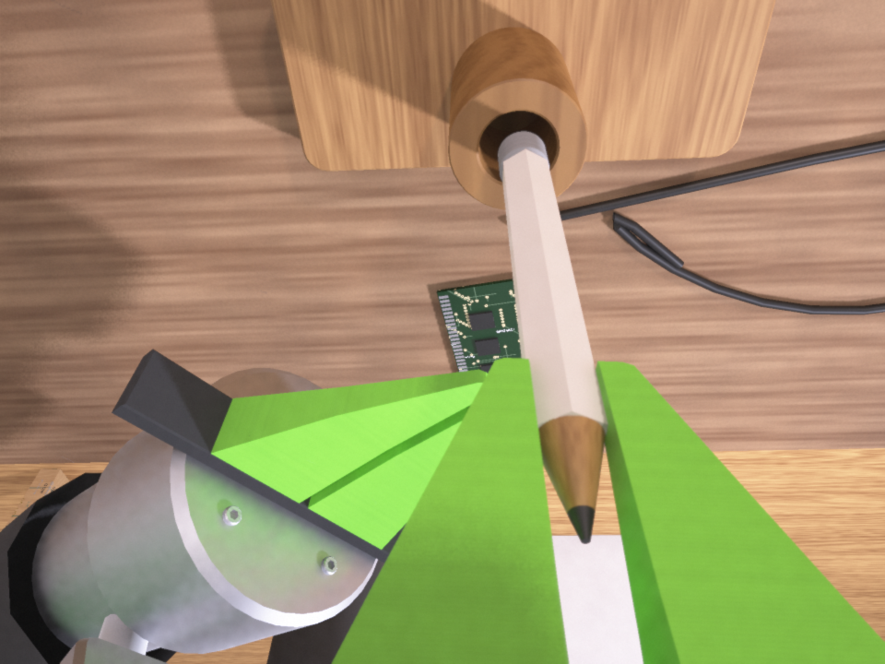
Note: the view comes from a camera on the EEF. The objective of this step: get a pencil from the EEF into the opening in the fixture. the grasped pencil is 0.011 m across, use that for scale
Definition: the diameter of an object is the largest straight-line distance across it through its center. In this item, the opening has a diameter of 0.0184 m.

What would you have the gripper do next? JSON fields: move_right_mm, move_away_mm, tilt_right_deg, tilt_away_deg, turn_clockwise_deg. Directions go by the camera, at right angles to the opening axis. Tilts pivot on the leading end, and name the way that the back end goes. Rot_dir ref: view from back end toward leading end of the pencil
{"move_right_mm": -0.8, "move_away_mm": 0.0, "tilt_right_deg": -1, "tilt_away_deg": 0, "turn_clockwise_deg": 0}

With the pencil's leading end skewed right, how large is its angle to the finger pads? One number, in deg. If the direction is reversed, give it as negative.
-1
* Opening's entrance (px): [517, 150]
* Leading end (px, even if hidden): [521, 152]
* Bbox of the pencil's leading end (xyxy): [502, 133, 540, 170]
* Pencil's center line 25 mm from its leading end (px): [530, 207]
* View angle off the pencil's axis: 26°
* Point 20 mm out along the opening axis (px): [523, 192]
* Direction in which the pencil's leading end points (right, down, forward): [0.02, -0.66, 0.75]
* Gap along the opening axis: 1.5 mm
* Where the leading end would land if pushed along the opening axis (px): [521, 149]
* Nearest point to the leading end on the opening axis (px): [518, 152]
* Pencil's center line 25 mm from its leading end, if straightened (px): [529, 207]
